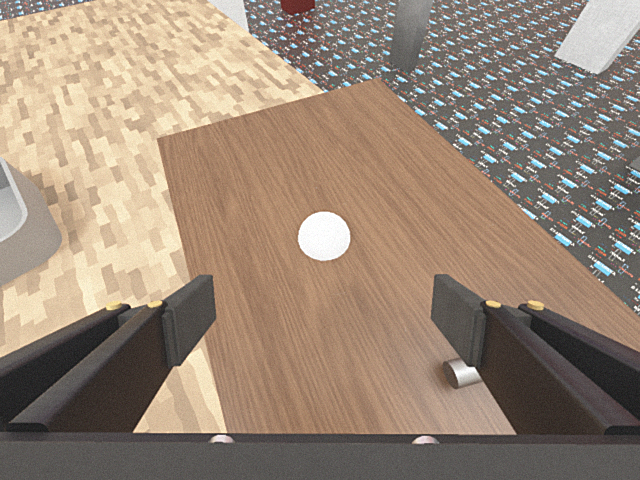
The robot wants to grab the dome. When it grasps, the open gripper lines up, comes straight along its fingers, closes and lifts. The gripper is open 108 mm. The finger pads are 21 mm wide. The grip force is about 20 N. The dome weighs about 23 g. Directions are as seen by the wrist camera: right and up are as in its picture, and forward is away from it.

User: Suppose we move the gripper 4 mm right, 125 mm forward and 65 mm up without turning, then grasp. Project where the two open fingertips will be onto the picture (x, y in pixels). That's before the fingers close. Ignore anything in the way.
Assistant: (268, 200) and (383, 200)

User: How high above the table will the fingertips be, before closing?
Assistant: 41 mm

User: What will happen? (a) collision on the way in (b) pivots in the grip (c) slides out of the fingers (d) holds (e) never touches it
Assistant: e
